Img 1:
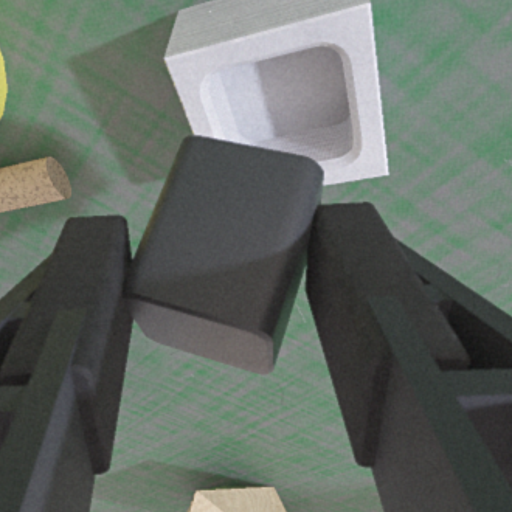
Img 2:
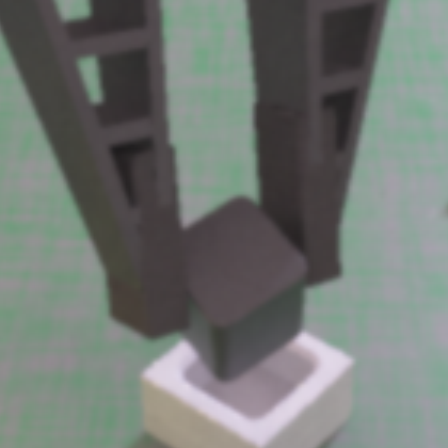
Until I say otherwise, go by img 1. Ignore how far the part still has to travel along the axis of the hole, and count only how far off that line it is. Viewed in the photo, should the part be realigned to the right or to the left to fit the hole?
Right
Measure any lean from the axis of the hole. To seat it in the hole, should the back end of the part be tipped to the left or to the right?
right
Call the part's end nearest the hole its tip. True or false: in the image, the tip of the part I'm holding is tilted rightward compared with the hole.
True
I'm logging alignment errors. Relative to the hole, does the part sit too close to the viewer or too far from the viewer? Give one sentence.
It sits too far from the viewer.
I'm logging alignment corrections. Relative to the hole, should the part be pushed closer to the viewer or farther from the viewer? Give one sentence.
It should be pushed closer to the viewer.
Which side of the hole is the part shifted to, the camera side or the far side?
The far side, 0.9 mm.
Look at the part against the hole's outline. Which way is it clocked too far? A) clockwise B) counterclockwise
A
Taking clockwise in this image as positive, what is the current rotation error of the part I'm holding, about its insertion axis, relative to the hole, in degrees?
+15°
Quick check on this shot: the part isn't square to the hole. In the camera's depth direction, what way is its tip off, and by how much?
Toward the camera, 18°
